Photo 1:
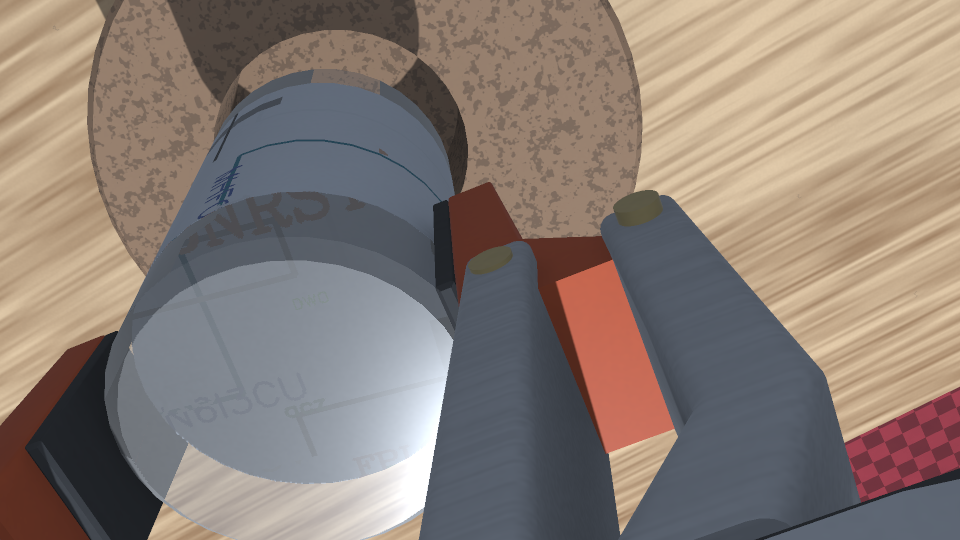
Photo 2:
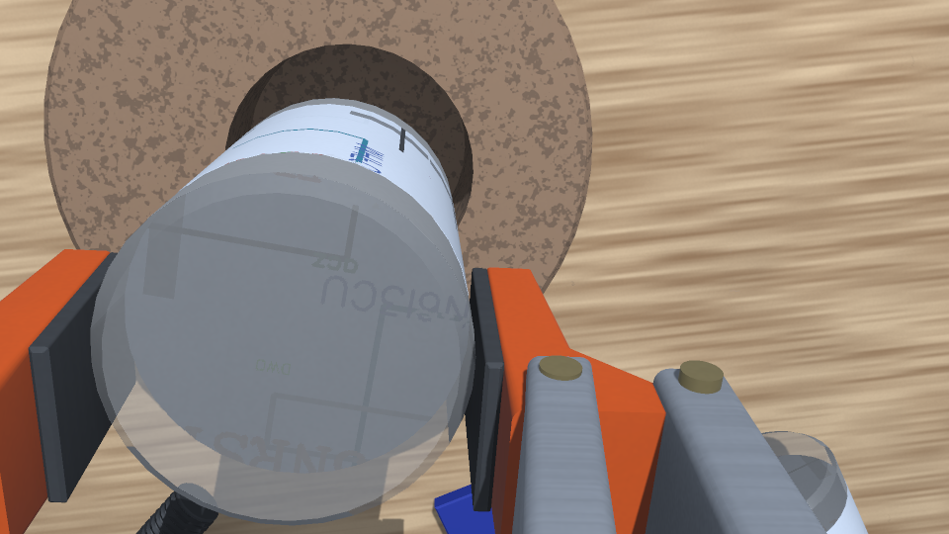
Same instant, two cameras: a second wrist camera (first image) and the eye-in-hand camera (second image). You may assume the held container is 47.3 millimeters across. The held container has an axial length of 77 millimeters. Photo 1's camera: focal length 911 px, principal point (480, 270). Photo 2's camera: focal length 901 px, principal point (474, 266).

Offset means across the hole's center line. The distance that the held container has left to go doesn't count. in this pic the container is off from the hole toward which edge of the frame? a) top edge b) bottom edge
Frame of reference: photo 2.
b
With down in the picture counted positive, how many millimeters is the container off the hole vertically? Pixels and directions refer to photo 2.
3.8 mm
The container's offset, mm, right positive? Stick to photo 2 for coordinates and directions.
-1.1 mm
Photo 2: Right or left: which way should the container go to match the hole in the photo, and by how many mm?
Right, 1.1 mm
